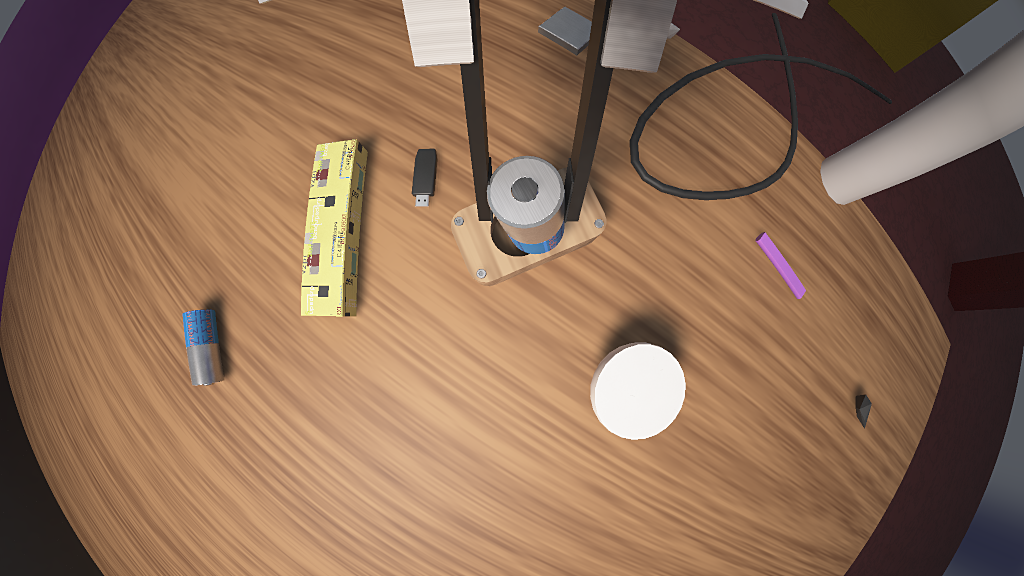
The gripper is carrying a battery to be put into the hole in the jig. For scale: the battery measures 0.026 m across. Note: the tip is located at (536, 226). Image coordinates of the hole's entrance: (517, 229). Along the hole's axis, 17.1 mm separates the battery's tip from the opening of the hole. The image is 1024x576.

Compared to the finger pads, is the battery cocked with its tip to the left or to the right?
Right
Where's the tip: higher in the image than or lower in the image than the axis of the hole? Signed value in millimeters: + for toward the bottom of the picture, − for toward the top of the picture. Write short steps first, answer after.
Tip at (536, 226), hole at (517, 229)
Gap along the axis ≈ 17.1 mm
Pushed straight in, it lands at (534, 234)
Its miss has a component of 4.9 px toward the bottom of the picture
Scale that way ≈ 1.92 px/mm
Offset = 4.9 / 1.92 = 2.6 mm
So: 2.6
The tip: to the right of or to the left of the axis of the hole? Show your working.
Tip at (536, 226), hole at (517, 229)
Gap along the axis ≈ 17.1 mm
Pushed straight in, it lands at (534, 234)
Its miss has a component of 16.5 px to the right
Scale that way ≈ 1.97 px/mm
Offset = 16.5 / 1.97 = 8.4 mm
So: Right
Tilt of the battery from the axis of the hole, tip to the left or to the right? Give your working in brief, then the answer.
Tip at (536, 226)
50 mm back along its center line: (524, 190)
If it were straight, that would be at (545, 190)
The difference has a component of 20.6 px to the left
At about 3.02 px/mm, that's 20.6 / 3.02 = 6.8 mm
Its top leans asin(6.8 / 50) = 8° that way, so its tip points to the right
So: Right
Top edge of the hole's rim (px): (517, 204)
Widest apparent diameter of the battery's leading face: 56 px
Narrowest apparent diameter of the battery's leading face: 54 px
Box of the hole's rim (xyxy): [490, 204, 544, 256]
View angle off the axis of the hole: 13°
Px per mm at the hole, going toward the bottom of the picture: 1.9
